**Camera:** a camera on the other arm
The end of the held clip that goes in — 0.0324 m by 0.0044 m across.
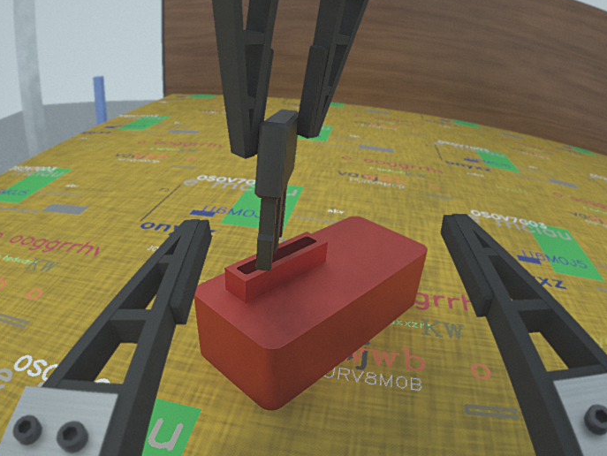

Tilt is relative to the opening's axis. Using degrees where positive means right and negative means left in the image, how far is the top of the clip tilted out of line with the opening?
3.2°
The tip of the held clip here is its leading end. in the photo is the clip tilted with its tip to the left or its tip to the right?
left
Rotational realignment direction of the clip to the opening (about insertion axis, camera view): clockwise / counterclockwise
clockwise
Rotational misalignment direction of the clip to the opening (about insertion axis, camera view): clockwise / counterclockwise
counterclockwise
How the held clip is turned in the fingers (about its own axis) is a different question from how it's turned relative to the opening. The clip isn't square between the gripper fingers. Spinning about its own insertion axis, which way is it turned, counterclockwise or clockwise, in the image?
counterclockwise
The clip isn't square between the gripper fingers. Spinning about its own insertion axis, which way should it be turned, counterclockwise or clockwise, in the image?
clockwise
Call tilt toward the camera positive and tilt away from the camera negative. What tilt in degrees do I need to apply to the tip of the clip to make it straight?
-5.2°
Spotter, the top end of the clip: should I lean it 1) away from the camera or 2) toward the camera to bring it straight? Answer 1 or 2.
2
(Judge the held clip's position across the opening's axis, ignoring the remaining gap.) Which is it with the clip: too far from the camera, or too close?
Too close to the camera, 5 mm.
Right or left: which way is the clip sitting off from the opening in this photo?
left
